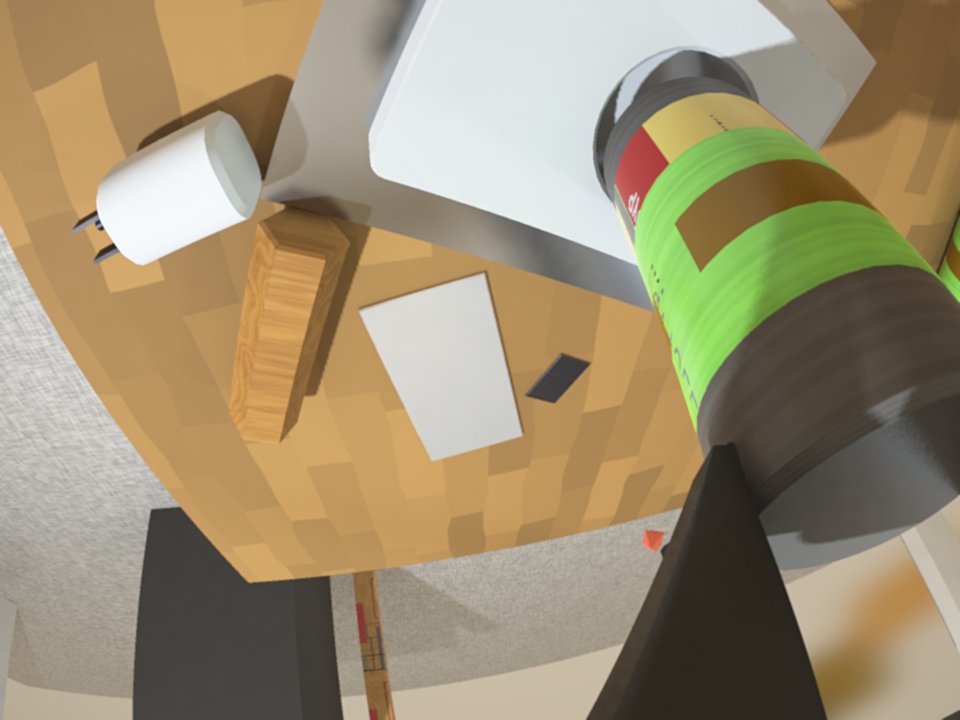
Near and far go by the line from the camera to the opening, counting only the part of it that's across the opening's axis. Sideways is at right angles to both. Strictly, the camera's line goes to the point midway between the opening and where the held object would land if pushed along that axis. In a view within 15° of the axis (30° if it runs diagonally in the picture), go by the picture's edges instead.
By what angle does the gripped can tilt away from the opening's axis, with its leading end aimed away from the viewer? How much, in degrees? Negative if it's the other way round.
10
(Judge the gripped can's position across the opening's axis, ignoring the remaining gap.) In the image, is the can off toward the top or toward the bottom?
Bottom
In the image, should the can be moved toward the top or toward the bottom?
Top
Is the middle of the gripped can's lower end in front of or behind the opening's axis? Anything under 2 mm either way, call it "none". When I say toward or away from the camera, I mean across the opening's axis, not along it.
Behind
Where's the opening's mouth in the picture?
[683, 139]
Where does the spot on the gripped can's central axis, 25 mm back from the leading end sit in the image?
[718, 198]
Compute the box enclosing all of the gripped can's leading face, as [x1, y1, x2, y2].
[609, 81, 763, 229]
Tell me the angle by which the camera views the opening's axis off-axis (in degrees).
38°
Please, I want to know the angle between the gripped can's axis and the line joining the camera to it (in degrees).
31°
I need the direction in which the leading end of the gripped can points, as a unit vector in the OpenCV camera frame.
[0.00, -0.71, 0.70]
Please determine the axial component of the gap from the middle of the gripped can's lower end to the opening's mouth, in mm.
5.4 mm
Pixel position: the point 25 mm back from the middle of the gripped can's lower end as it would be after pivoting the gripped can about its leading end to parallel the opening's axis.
[733, 199]
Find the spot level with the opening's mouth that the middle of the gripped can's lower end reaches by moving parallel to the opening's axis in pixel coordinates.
[681, 153]
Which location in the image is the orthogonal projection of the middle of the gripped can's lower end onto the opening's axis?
[691, 146]
